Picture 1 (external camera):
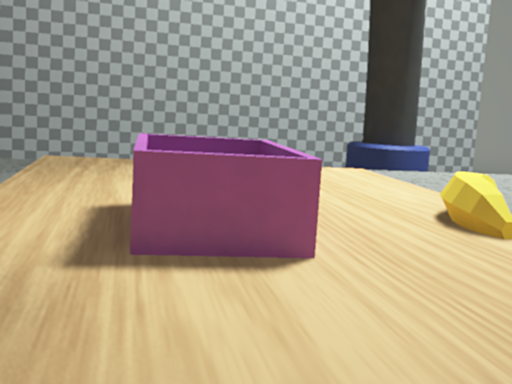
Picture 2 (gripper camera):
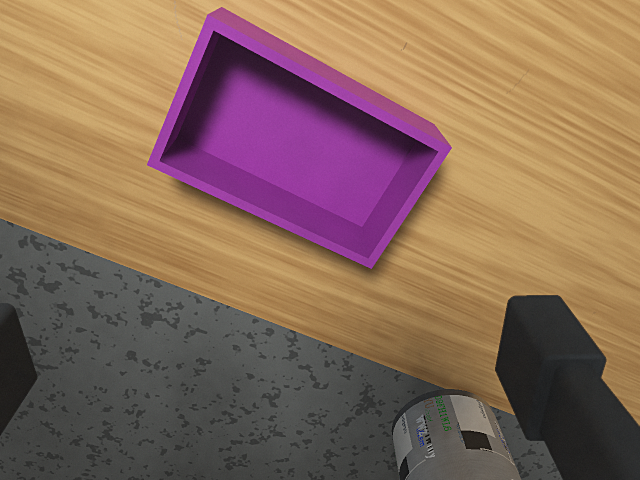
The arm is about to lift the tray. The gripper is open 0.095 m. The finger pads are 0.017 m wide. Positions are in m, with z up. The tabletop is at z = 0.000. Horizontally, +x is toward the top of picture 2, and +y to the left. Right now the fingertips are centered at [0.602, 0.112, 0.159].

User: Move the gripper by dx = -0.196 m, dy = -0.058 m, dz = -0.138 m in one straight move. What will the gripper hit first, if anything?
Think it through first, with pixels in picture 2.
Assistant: Path of the gripper's tip: [265, 338] to [393, 454]
Height above the table: 0.159 m to 0.020 m
After 0.194 m, a finger hits the can at [475, 456].
Answer: The can

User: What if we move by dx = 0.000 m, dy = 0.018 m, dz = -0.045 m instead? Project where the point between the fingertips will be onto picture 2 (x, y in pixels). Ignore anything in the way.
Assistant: [212, 236]

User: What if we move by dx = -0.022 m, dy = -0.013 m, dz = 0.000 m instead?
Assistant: [327, 419]

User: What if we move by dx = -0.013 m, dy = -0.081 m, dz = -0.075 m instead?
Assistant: [521, 227]
